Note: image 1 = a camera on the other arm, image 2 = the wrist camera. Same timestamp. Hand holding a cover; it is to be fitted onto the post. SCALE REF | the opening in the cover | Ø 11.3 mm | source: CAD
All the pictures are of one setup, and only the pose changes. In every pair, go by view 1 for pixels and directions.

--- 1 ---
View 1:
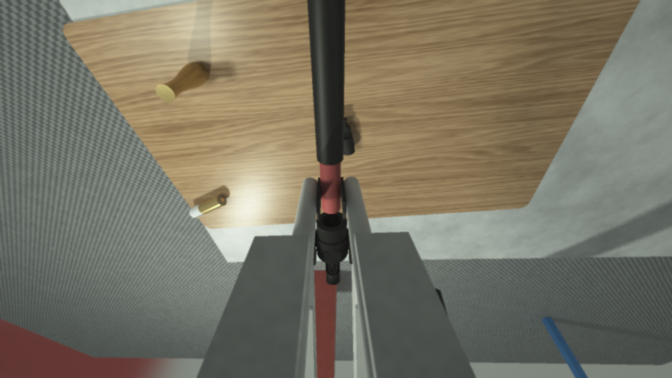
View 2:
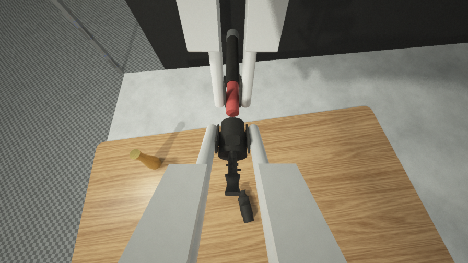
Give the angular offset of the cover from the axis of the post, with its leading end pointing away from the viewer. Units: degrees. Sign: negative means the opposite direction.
0
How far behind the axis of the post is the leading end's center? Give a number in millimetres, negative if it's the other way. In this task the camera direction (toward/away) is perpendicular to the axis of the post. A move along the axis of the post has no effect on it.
0
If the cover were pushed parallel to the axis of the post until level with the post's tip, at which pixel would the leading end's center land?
(331, 207)

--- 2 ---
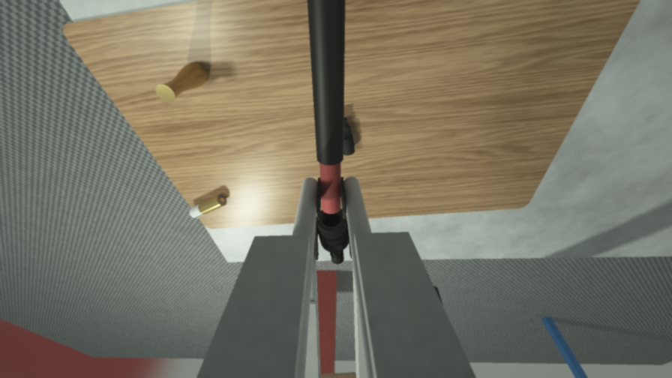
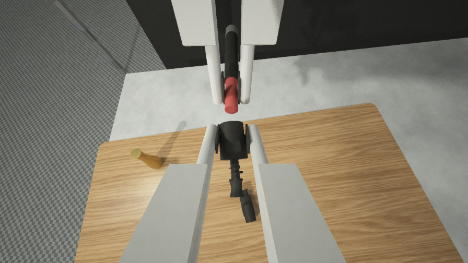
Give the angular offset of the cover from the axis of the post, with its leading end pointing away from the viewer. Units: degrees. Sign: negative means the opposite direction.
-16
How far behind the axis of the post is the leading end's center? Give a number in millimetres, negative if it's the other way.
3
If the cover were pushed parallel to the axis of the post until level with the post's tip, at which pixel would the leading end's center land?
(331, 204)

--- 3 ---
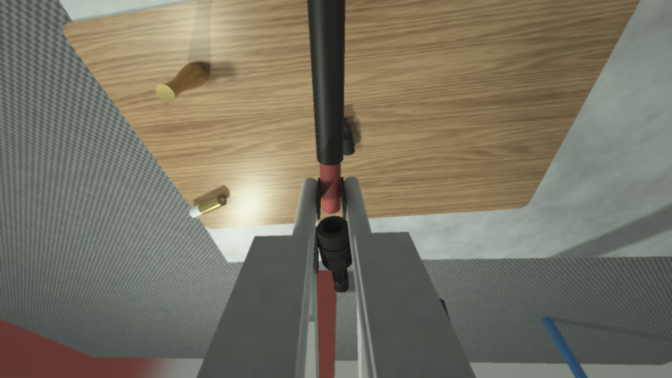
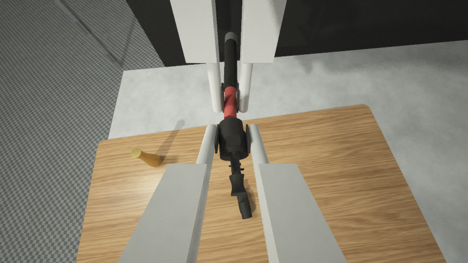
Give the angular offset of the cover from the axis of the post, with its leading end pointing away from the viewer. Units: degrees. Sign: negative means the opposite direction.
0
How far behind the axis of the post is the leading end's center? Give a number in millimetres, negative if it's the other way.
-6
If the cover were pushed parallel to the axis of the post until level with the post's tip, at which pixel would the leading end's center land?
(332, 215)

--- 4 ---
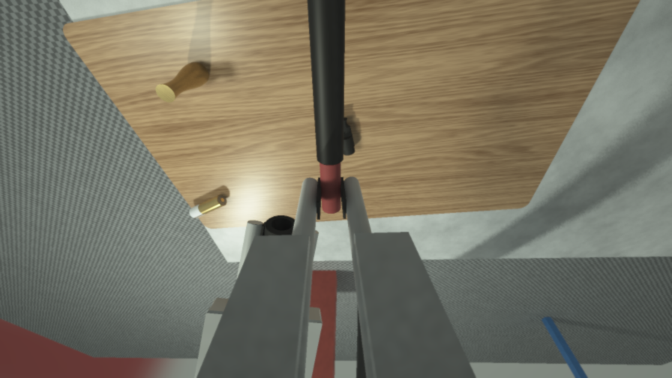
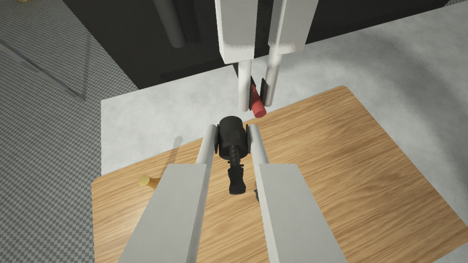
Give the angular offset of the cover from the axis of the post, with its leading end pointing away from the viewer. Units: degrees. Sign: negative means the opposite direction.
7
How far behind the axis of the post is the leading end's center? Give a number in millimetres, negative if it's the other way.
-2
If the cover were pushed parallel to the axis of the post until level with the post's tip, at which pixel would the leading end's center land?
(280, 215)

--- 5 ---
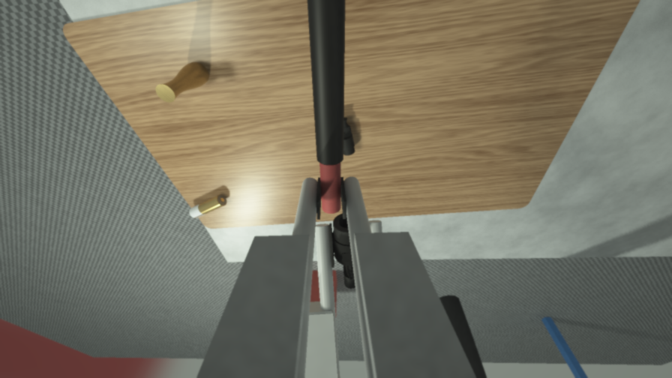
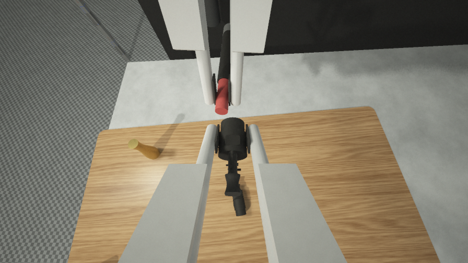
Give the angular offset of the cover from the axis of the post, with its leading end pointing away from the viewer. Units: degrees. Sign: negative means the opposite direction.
3
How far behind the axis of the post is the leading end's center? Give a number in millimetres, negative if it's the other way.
0
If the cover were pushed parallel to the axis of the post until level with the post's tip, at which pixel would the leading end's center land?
(348, 207)

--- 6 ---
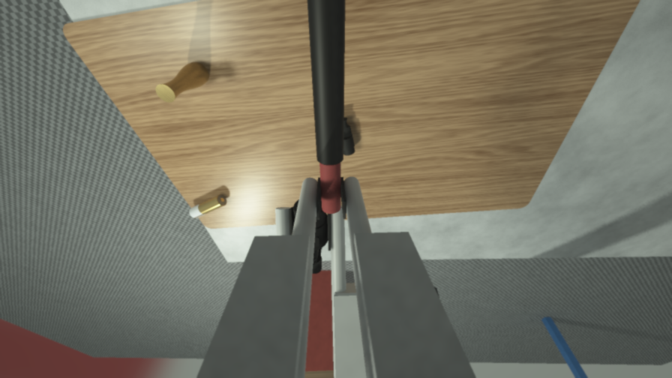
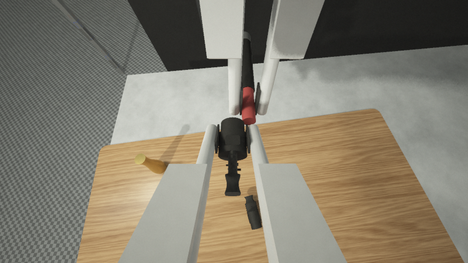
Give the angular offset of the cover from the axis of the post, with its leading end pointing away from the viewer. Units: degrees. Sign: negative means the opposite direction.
0
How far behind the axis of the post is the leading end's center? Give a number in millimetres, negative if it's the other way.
3
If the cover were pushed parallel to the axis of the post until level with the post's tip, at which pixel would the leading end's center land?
(309, 205)
